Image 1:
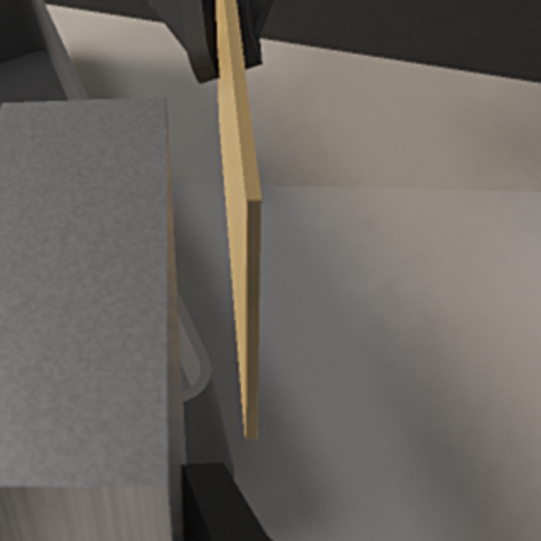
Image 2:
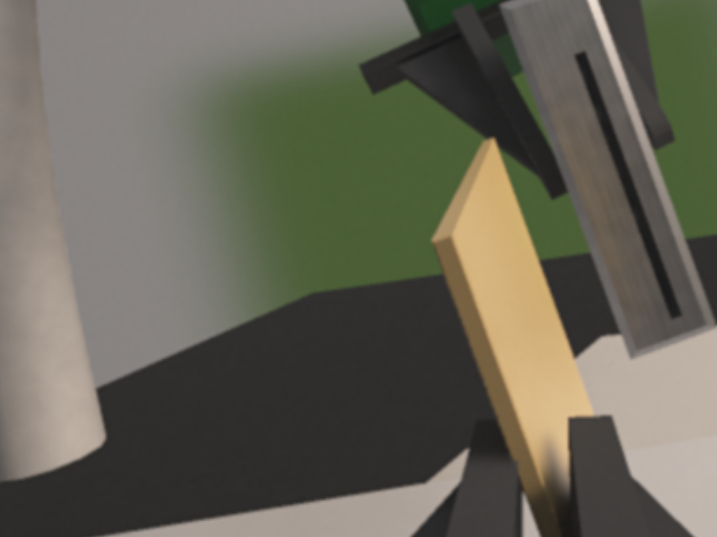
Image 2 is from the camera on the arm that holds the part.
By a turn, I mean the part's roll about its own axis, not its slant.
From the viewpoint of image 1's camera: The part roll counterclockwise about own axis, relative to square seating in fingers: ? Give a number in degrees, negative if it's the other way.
-18

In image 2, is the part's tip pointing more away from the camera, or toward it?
Away
